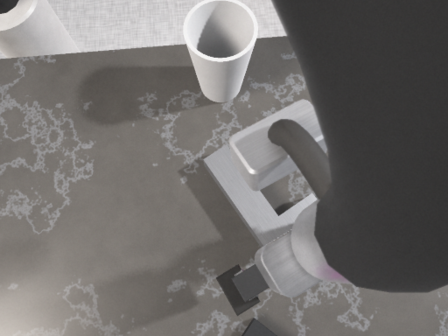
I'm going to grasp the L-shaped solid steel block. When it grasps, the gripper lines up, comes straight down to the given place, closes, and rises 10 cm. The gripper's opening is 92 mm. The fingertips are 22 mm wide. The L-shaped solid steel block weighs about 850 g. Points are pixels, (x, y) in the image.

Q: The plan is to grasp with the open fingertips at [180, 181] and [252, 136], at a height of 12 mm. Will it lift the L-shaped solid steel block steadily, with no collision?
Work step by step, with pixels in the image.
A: Way in: clear.
The fingers overlap it by 11 mm from their tips.
Width at the pads: 28 mm
Once gripped, the pads press on it head-on.
Weight: about 850 g
Center of mass: [261, 205], 67 mm horizontally from the middle of where it's gripped
That's more twist than the pads can resist.
Answer: No
